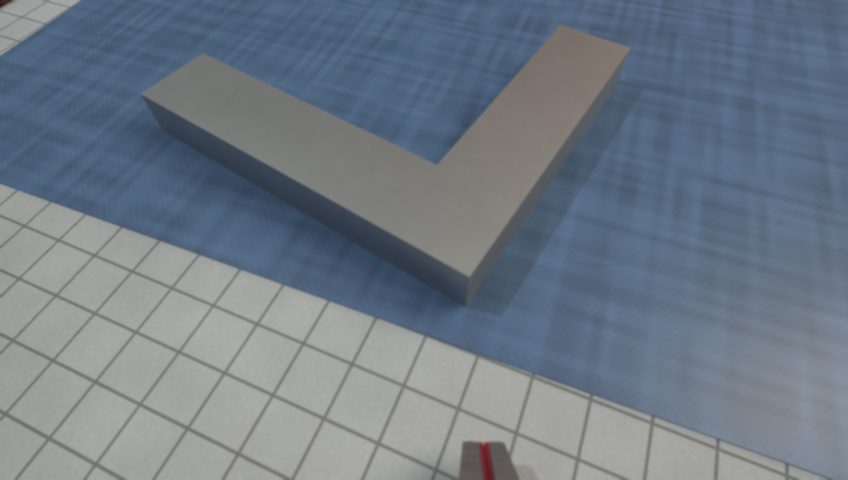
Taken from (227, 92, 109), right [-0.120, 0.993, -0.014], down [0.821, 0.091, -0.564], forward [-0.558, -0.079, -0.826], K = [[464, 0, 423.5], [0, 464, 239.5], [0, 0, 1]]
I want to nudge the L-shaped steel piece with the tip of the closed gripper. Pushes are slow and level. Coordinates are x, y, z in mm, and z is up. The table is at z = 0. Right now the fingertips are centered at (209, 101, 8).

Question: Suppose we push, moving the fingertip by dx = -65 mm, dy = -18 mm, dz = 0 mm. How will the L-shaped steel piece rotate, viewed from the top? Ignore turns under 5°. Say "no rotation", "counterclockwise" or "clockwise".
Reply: counterclockwise
